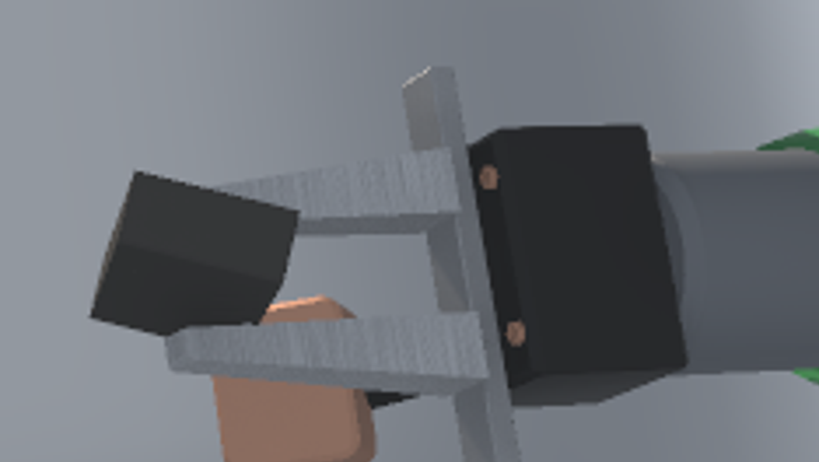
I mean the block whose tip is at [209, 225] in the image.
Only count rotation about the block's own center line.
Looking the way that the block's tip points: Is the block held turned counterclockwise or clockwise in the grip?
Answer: counterclockwise
